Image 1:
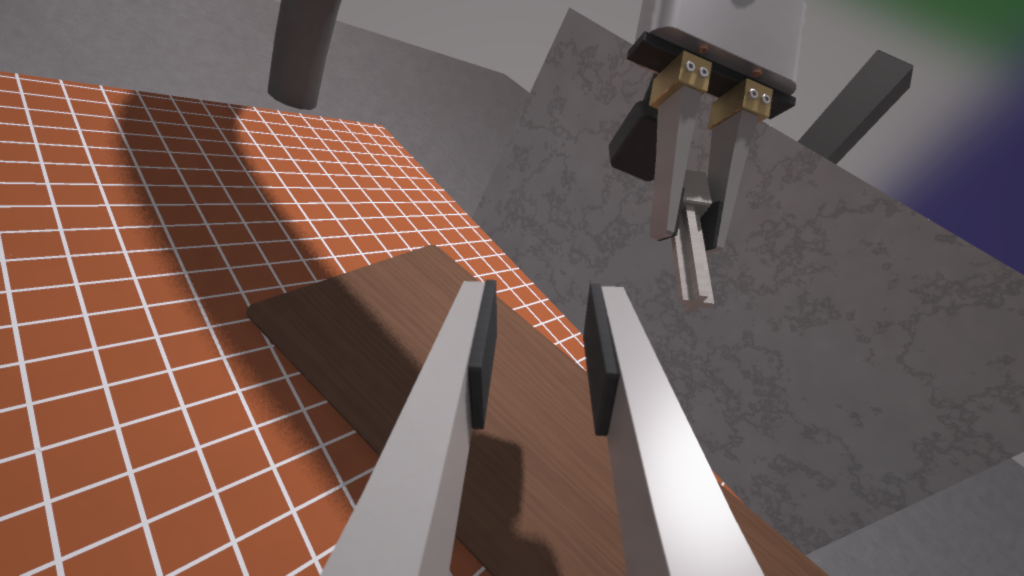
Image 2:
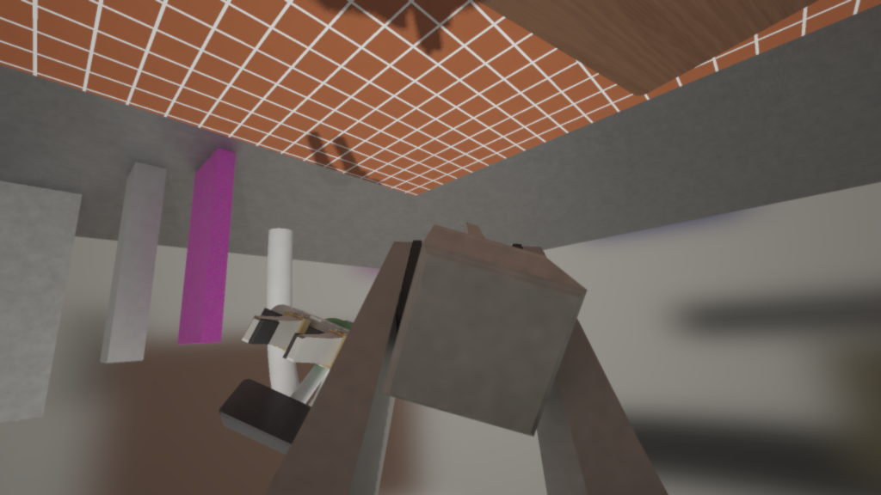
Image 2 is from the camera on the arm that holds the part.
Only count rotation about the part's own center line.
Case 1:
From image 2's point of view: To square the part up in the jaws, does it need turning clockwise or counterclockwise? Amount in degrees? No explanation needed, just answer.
counterclockwise, 14°
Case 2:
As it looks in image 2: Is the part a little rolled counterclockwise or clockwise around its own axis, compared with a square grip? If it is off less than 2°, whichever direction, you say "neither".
clockwise
